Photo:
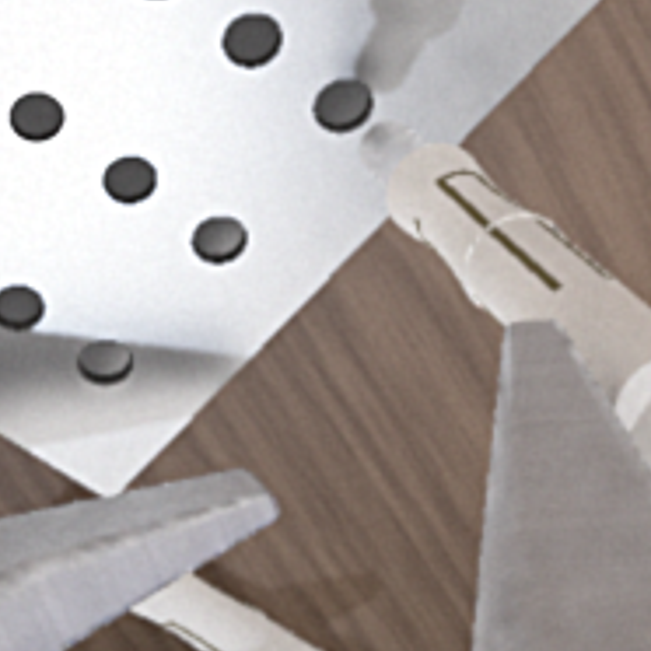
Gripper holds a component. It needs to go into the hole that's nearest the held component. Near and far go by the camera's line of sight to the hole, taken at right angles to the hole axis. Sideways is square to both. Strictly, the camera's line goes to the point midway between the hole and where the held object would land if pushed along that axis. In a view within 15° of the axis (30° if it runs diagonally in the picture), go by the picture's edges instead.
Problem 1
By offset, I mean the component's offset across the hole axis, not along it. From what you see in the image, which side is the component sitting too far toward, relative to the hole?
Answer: The right
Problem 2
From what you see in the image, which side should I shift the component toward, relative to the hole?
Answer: The left
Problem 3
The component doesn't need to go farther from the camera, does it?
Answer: No, it doesn't.
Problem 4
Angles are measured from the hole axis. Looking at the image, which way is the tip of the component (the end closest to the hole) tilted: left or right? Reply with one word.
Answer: left
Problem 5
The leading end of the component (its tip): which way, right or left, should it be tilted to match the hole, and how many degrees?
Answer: Right, 11°
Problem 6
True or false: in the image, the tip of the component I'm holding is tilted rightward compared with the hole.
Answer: False
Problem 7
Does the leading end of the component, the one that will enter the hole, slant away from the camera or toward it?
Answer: away
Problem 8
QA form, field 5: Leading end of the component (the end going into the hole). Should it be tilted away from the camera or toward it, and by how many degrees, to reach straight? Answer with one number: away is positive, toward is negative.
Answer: -3°
